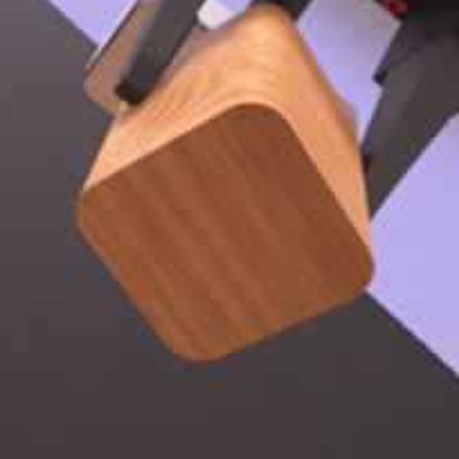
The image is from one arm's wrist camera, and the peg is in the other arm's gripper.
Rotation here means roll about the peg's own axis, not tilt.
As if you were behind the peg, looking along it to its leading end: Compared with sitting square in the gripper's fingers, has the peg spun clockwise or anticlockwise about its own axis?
Anticlockwise
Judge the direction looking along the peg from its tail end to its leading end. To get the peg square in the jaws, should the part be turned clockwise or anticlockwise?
Clockwise
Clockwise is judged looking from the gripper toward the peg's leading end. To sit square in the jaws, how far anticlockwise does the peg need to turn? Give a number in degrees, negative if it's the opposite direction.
-19.0
